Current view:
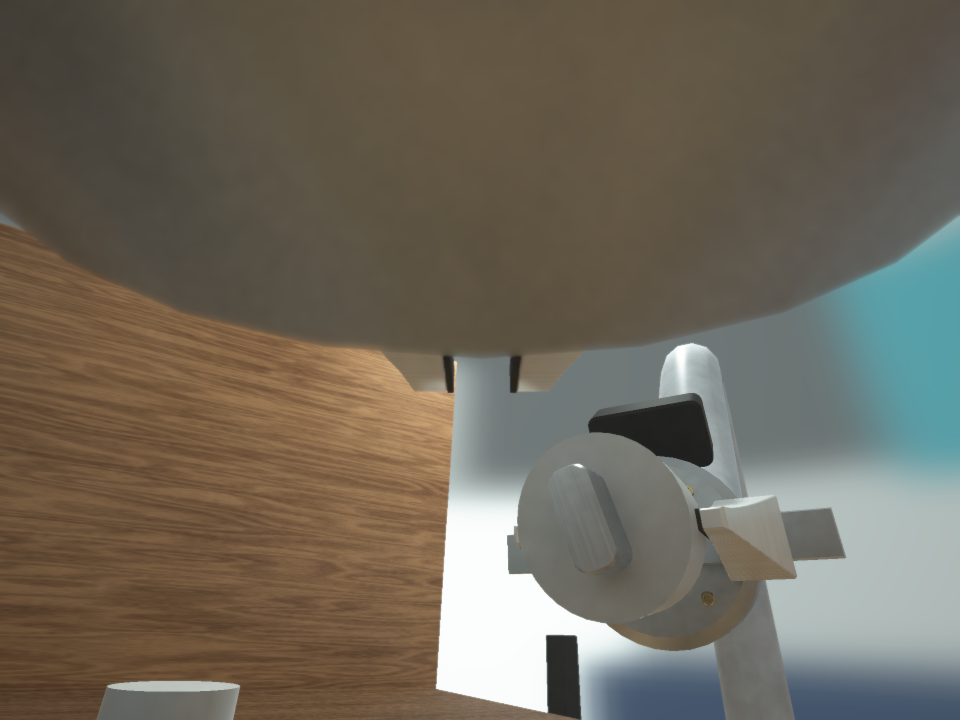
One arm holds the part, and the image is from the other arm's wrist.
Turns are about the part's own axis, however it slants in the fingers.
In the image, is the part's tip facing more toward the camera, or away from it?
toward

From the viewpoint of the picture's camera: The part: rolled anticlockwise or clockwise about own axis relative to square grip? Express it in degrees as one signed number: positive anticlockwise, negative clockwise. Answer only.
+15

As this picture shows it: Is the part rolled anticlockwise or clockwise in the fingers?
anticlockwise

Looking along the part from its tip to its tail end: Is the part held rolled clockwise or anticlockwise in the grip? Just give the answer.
anticlockwise

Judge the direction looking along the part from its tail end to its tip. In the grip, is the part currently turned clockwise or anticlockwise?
clockwise
